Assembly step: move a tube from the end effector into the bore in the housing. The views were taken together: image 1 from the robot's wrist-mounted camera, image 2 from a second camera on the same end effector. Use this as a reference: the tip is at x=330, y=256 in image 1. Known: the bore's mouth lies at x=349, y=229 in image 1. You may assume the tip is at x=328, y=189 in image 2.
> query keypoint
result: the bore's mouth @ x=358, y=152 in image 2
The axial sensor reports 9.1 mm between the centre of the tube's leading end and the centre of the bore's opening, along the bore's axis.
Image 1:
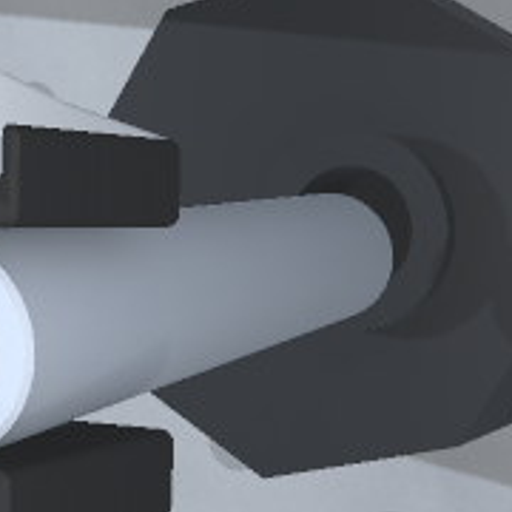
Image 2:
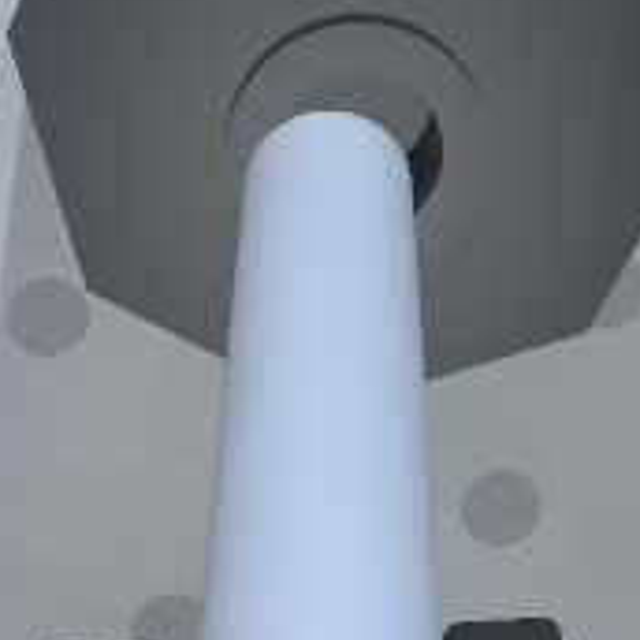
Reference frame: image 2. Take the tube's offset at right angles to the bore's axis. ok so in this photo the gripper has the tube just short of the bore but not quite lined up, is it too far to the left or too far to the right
too far to the left
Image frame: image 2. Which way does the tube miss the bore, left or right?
left
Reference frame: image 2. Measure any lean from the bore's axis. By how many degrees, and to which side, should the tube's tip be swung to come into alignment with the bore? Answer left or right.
3 degrees, left
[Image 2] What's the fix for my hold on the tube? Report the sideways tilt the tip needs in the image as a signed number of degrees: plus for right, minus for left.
-3°
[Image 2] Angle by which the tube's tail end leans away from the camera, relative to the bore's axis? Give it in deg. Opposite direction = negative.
5
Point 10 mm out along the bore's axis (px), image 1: x=324, y=230
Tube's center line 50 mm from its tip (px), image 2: x=323, y=461
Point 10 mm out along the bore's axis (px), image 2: x=362, y=185
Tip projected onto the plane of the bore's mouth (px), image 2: x=325, y=159
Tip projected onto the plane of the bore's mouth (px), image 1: x=352, y=254
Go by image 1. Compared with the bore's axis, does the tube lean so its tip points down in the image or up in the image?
Up
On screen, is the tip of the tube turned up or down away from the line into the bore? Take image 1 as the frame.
up
